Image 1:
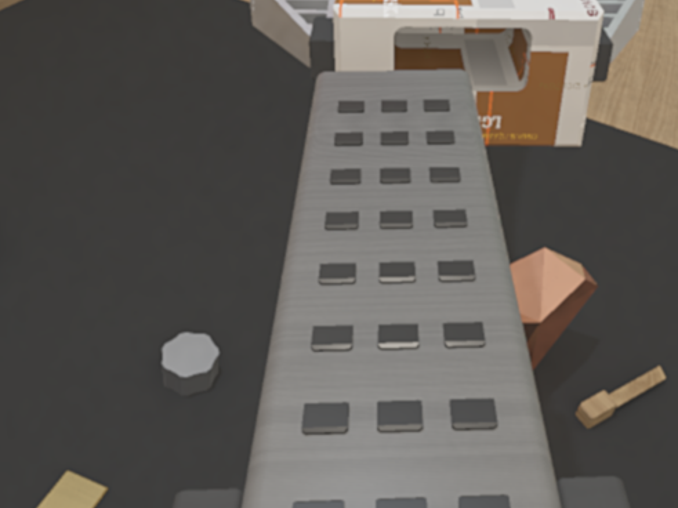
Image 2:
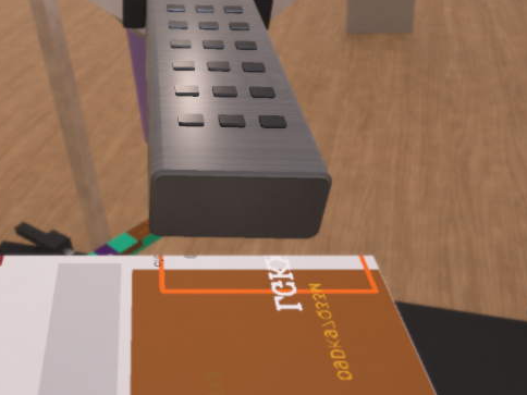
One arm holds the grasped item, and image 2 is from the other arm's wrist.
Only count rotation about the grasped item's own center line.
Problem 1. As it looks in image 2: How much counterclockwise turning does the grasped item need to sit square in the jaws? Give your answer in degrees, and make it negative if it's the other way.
0
